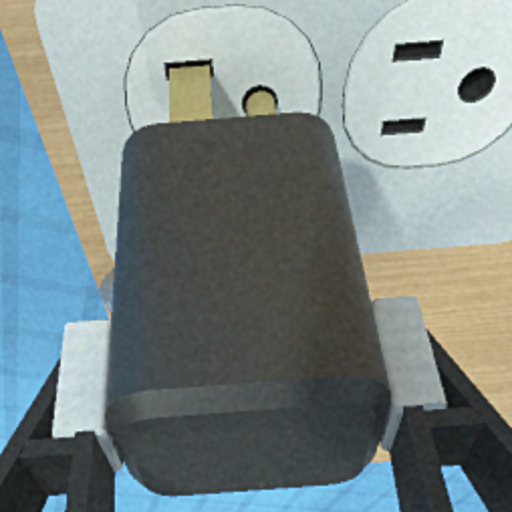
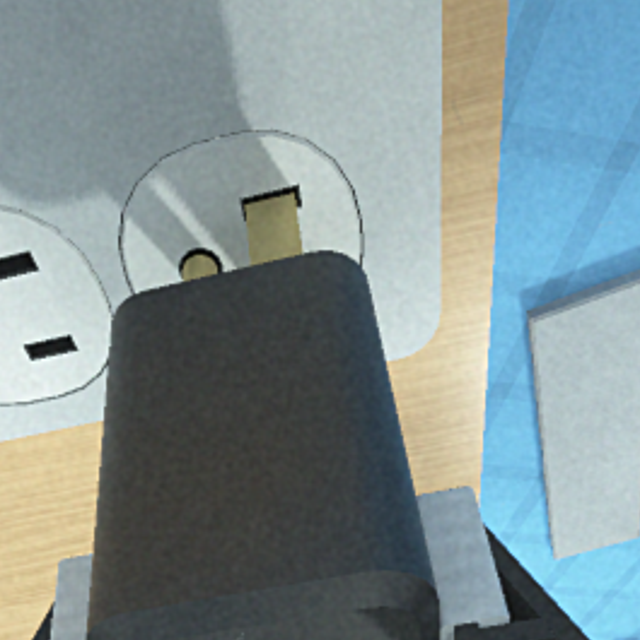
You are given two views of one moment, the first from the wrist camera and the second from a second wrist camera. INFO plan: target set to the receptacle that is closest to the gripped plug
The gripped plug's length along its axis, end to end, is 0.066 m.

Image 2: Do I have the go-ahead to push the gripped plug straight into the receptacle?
Yes. It's lined up and straight, so guide it straight in.
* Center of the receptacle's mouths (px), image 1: (224, 106)
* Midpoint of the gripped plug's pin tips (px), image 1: (225, 106)
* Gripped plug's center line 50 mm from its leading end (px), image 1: (243, 344)
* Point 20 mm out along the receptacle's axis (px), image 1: (230, 184)
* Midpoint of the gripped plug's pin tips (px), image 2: (242, 260)
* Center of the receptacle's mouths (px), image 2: (243, 260)
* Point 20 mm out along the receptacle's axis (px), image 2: (250, 354)
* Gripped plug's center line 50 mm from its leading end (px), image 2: (263, 546)
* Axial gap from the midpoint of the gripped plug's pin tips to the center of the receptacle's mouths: 0 mm
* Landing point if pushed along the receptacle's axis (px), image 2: (242, 259)
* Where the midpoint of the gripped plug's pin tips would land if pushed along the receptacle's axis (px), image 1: (225, 106)
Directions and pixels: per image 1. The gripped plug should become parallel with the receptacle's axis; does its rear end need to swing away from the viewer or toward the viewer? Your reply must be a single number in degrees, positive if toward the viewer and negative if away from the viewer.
0.1
